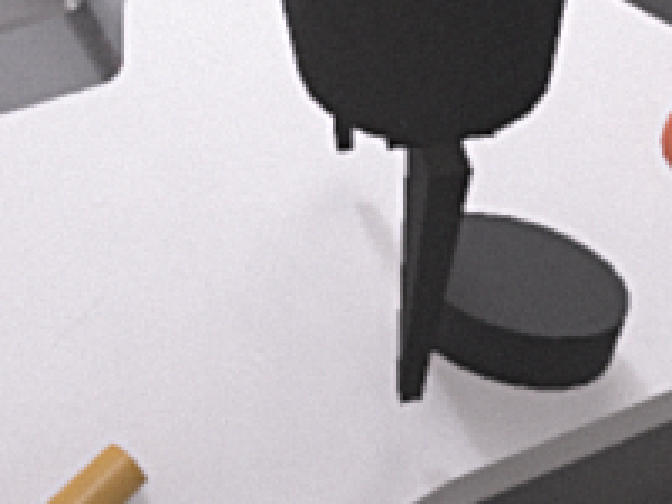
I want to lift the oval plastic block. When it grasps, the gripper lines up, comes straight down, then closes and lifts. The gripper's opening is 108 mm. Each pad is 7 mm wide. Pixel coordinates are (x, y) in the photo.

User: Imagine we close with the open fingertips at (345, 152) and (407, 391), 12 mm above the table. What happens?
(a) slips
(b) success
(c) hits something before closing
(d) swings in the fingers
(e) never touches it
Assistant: e
